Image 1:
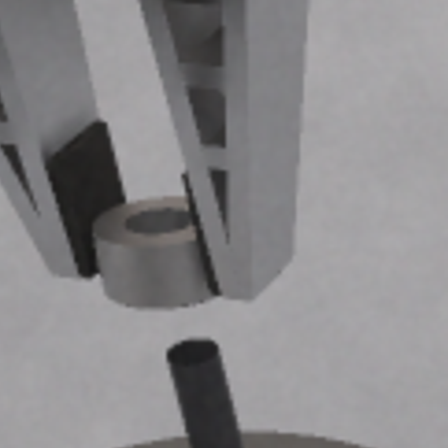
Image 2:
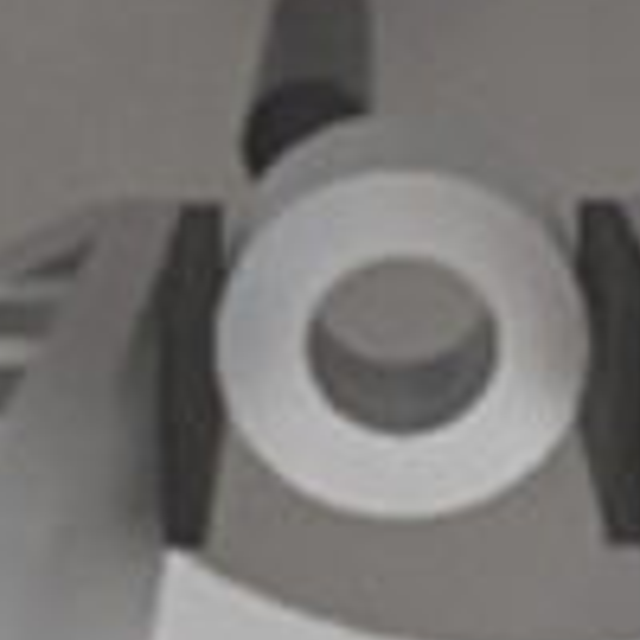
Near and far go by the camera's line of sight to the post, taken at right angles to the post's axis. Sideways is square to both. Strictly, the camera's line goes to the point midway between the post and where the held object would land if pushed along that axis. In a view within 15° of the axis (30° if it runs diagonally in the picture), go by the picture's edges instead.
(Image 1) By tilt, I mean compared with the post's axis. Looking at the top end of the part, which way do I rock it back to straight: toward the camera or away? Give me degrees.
Toward the camera, 6°

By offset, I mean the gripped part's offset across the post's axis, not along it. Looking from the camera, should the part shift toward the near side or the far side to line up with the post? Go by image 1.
Near side

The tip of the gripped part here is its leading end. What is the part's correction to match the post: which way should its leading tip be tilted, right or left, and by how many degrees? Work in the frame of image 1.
Right, 4 degrees

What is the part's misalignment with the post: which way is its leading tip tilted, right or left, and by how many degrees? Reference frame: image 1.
Left, 4 degrees
